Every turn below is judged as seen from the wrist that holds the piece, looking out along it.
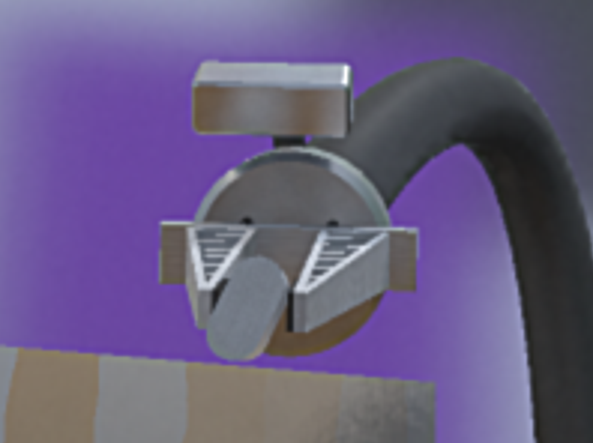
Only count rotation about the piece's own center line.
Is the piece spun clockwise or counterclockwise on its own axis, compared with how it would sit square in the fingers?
counterclockwise
